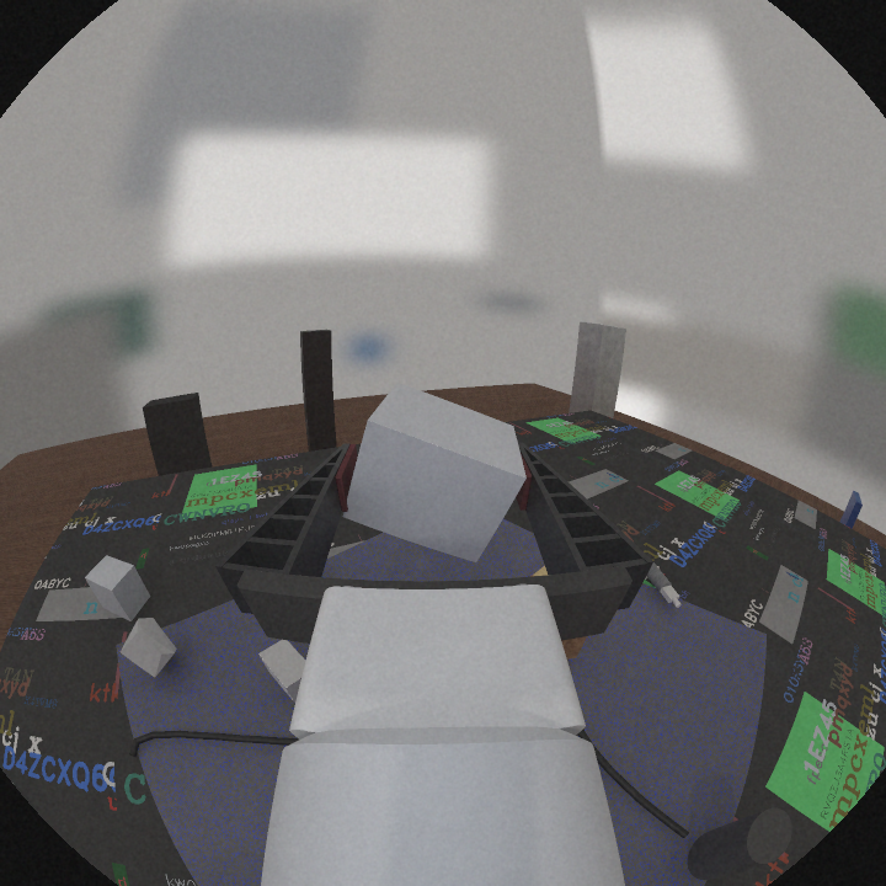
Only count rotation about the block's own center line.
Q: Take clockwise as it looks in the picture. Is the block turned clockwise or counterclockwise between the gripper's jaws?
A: clockwise
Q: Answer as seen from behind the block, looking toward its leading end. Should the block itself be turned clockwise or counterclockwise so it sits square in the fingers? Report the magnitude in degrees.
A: counterclockwise, 19.6°
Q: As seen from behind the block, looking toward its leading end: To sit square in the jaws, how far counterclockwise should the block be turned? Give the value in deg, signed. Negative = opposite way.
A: 19.6
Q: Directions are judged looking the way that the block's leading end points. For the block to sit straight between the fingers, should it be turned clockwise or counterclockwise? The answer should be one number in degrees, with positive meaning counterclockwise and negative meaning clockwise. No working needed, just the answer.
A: 19.6
